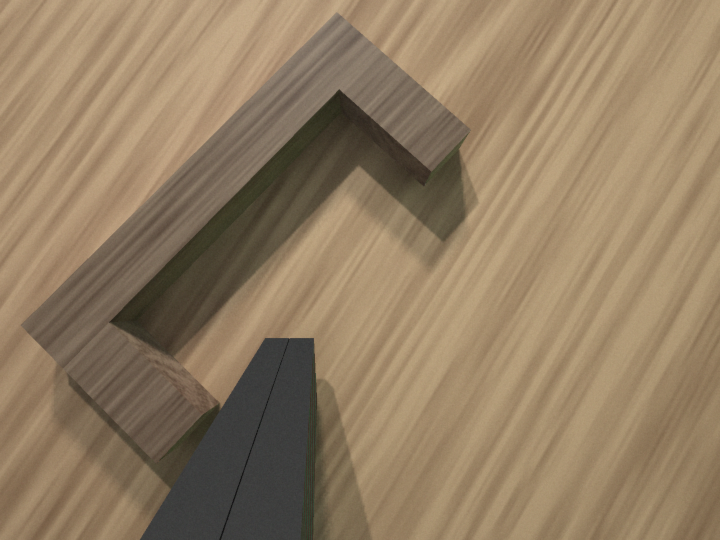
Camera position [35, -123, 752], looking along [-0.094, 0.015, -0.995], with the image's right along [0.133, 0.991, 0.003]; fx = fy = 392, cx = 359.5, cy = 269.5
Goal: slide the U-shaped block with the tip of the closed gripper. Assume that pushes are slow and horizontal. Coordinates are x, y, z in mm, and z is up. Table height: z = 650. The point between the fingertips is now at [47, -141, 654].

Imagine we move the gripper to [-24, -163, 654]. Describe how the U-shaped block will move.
It slides, and turns clockwise by about 35° (seen from above).

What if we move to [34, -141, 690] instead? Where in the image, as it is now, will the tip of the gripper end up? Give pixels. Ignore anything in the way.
[245, 317]

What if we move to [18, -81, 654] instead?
[515, 219]
